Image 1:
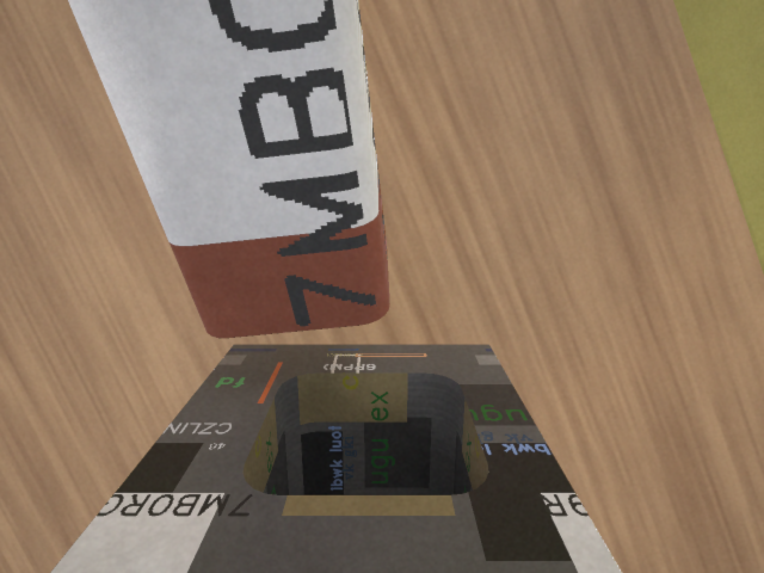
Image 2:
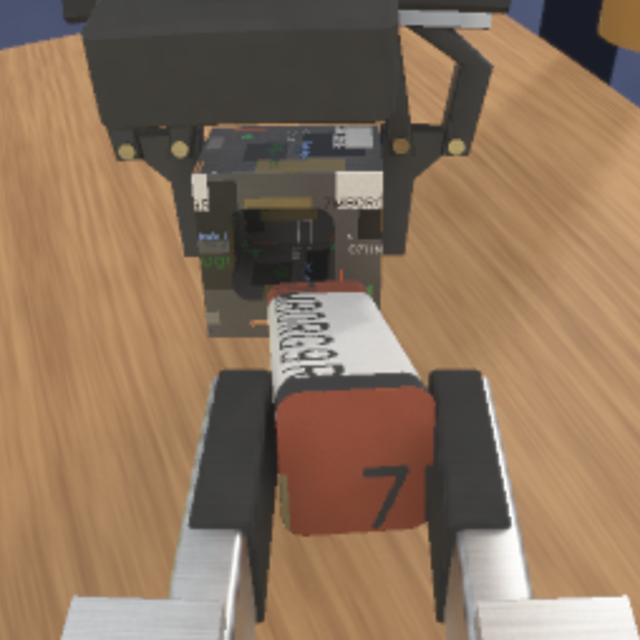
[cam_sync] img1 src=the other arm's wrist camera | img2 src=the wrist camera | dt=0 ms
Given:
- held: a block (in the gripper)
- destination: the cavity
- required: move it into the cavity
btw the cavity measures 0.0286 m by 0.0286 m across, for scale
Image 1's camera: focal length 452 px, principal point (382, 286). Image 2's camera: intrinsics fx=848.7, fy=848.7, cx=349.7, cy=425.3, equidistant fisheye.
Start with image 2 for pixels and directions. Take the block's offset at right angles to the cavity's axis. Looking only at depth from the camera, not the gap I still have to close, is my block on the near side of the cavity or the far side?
It's on the far side.

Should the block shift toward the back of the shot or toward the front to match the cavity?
Toward the front

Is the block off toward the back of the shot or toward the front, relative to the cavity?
Toward the back

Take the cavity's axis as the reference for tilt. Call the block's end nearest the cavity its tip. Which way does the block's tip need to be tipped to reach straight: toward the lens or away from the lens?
Toward the lens, by 18.6°.

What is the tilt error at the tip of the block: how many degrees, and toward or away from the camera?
18.6° away from the camera

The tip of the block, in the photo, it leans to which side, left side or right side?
left

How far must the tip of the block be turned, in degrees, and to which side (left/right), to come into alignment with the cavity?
4.1 degrees, right

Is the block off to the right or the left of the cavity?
It's off to the right.

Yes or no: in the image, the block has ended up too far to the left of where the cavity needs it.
No
